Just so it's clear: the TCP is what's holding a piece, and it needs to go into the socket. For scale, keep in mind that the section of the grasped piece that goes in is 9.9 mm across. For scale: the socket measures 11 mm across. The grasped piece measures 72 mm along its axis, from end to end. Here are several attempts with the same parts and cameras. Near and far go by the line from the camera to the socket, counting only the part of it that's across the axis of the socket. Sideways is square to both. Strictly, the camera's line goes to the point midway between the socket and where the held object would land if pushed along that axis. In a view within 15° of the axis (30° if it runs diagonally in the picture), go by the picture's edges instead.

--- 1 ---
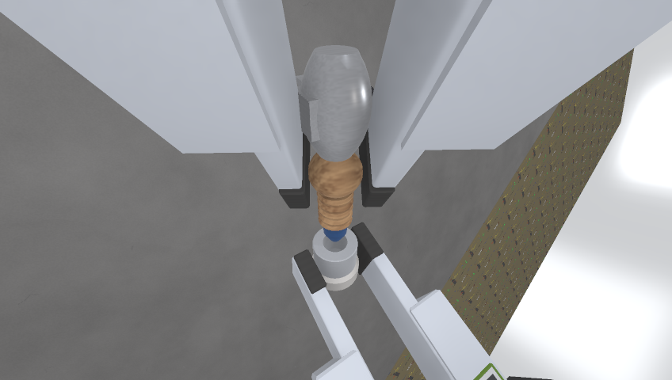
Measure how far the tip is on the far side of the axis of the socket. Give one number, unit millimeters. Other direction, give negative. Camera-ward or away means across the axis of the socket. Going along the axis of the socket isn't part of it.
0.0
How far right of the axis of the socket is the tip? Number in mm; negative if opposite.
0.0
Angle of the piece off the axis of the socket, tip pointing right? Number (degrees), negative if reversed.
0
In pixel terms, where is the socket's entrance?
(335,241)
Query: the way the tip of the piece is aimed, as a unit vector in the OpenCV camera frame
[-0.01, 0.75, 0.66]

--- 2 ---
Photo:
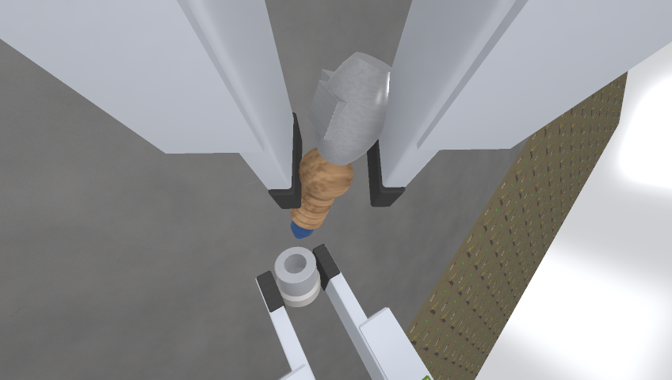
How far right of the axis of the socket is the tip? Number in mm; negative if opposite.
3.8
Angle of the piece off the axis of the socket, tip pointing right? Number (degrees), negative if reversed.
-20
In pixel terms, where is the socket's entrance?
(295,263)
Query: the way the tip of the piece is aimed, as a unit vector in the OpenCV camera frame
[-0.35, 0.70, 0.62]

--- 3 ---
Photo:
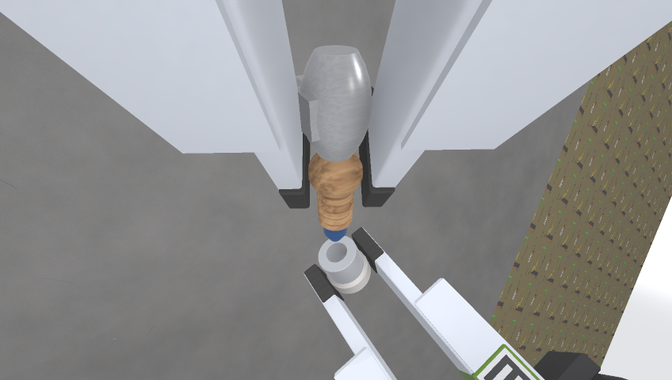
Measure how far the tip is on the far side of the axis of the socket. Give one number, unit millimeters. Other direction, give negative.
-5.1
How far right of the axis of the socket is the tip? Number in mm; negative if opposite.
3.2
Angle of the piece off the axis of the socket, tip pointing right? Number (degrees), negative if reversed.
-19
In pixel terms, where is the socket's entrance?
(336,252)
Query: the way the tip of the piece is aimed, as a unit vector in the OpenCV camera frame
[-0.01, 0.75, 0.66]

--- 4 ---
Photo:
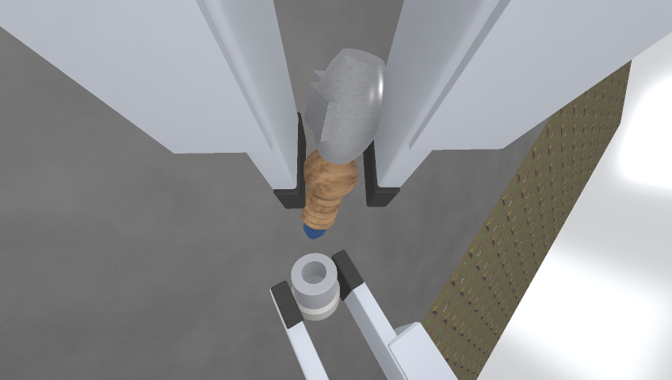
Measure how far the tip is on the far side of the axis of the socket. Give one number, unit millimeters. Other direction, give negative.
10.7
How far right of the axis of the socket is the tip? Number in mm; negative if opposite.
1.0
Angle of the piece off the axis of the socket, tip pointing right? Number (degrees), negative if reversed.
-13
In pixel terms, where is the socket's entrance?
(314,272)
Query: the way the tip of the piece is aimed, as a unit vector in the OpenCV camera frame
[-0.23, 0.72, 0.66]

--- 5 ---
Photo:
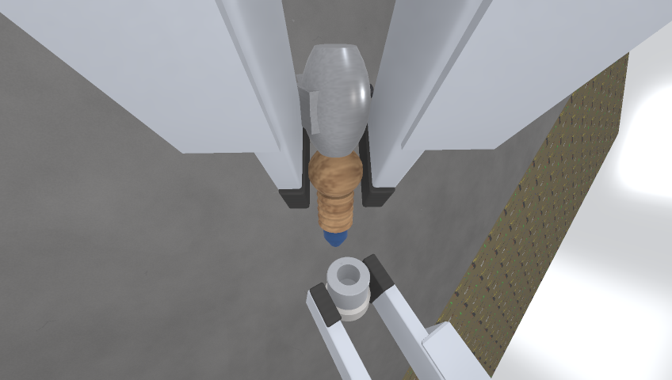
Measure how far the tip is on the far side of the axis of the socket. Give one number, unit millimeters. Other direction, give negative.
2.6
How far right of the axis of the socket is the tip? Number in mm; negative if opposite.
-6.2
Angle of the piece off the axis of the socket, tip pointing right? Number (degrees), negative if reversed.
0
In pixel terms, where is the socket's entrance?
(348,274)
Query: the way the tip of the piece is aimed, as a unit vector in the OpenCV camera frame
[0.00, 0.81, 0.58]

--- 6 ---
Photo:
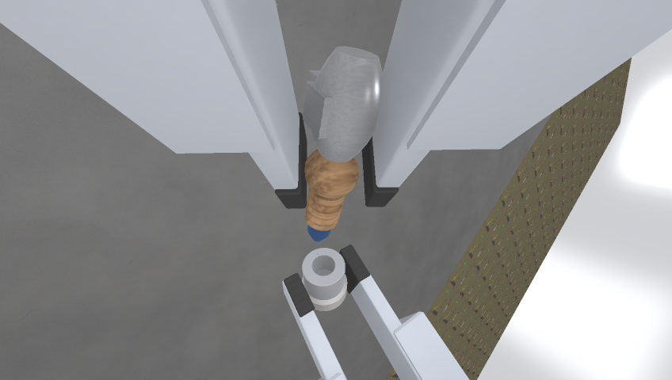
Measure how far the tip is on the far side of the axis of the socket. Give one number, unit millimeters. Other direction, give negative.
3.9
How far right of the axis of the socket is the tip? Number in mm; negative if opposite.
-2.0
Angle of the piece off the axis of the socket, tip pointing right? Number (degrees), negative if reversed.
-10
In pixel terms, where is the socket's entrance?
(323,265)
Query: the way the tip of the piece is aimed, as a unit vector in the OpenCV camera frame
[-0.19, 0.75, 0.64]

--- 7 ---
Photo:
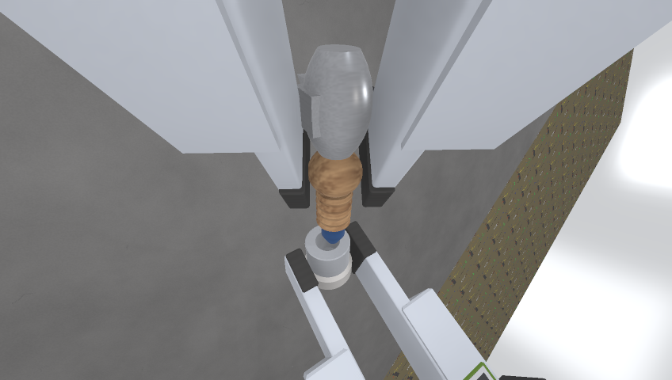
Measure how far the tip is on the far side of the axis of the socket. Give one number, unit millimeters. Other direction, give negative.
-1.6
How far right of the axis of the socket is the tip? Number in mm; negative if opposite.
2.3
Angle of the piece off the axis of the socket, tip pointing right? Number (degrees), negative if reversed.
-1
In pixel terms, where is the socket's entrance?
(327,240)
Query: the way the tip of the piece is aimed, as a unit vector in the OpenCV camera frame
[-0.03, 0.78, 0.63]

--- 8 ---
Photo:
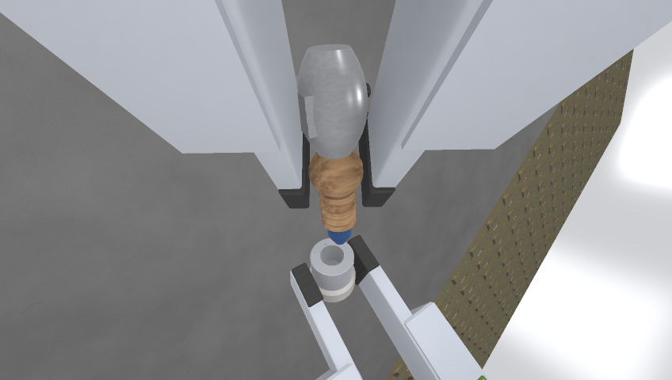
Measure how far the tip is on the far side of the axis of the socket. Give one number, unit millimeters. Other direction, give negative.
0.5
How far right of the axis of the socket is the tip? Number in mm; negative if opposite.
3.5
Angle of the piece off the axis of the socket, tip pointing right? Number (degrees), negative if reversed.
3
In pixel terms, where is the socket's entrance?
(332,255)
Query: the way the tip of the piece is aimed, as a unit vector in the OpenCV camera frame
[0.05, 0.79, 0.61]
